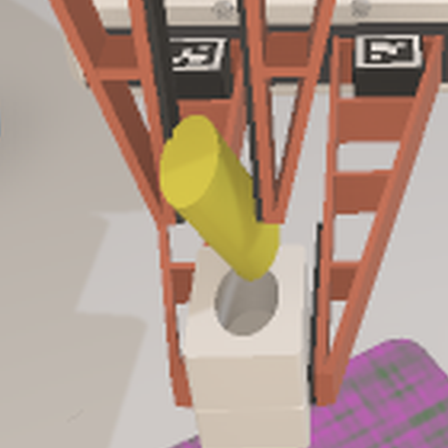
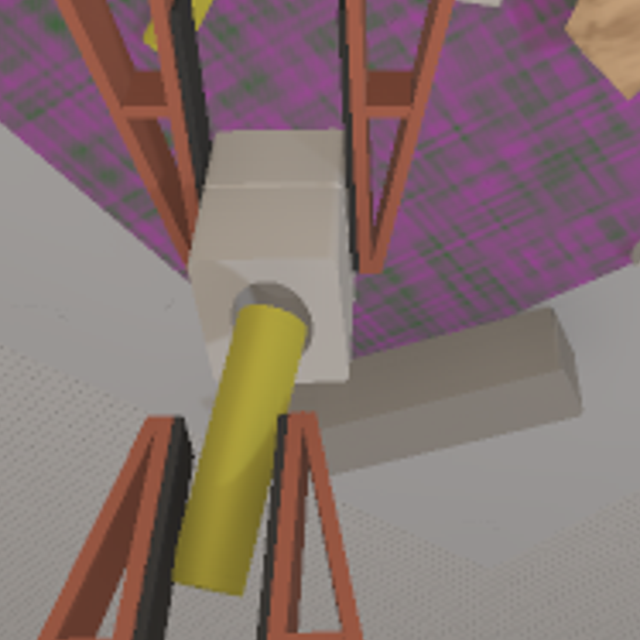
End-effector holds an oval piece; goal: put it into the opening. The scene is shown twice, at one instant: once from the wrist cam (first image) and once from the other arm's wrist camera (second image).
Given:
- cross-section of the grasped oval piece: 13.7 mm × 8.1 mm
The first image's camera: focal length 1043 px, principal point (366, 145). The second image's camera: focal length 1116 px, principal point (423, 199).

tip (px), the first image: (255, 239)
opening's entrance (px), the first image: (246, 297)
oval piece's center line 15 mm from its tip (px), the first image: (224, 202)
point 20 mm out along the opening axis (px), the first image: (234, 202)
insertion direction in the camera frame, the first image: [0.02, 0.78, 0.63]
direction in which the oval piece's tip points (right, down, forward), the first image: [0.21, 0.44, 0.88]
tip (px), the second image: (272, 322)
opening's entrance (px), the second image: (272, 324)
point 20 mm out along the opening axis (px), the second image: (254, 462)
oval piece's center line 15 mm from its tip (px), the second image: (240, 451)
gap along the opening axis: 5.7 mm
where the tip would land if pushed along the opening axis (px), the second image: (277, 286)
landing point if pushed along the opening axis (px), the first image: (258, 265)

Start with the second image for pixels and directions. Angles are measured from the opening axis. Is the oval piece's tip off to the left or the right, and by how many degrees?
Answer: The right, 7°

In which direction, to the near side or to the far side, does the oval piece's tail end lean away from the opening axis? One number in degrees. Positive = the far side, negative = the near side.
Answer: 26

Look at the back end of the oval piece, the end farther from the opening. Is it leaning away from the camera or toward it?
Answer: Away

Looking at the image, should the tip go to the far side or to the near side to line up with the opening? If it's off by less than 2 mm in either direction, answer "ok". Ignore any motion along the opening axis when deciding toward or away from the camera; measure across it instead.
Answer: far side

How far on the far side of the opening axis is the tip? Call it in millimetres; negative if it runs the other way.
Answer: -7.1

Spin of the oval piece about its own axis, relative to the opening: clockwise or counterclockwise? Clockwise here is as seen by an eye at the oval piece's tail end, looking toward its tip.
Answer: clockwise

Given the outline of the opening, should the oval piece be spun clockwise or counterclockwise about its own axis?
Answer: counterclockwise

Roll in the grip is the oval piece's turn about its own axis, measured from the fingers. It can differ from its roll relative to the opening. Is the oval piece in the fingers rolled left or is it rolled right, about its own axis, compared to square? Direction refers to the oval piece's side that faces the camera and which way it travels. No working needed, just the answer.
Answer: right

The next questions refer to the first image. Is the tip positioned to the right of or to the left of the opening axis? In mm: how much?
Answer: 2.4 mm right

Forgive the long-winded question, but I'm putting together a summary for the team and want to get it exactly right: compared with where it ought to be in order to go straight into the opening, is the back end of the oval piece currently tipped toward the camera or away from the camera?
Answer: Toward
